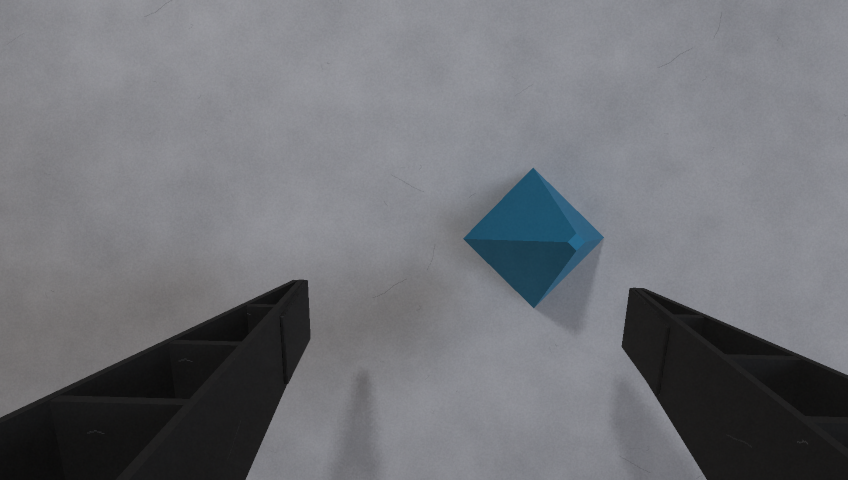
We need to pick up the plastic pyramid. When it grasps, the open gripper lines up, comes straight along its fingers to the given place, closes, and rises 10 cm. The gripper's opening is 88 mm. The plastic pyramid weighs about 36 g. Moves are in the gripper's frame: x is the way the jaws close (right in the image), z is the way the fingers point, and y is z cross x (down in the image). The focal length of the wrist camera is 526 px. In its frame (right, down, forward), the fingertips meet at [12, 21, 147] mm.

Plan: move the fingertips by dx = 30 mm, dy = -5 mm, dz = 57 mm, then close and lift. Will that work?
Yes.
